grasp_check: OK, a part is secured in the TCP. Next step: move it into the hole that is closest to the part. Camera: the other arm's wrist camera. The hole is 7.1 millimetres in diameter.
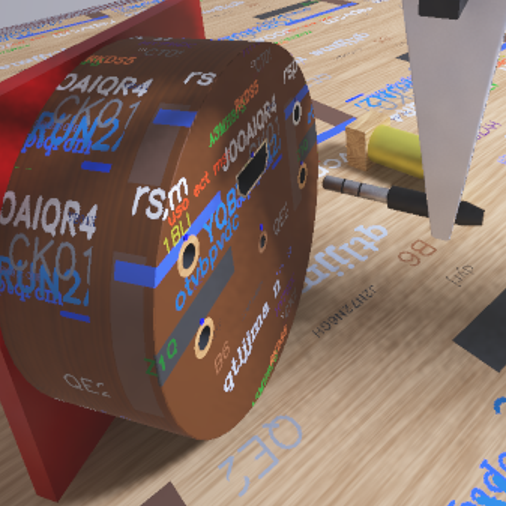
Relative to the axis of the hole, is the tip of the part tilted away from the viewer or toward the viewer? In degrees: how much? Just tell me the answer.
away, 2°
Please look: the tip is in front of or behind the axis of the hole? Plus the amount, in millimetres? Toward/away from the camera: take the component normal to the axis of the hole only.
behind, 2 mm
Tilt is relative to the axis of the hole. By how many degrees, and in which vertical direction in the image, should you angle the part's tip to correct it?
6° down
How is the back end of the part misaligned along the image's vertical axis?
Tilted down
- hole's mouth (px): x=302, y=175
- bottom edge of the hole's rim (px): x=301, y=183
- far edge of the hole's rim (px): x=305, y=176
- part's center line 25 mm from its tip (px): x=379, y=194
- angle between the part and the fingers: 90°
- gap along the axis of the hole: 9 mm
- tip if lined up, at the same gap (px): x=322, y=178
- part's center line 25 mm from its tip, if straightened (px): x=380, y=188
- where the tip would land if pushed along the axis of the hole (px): x=303, y=179
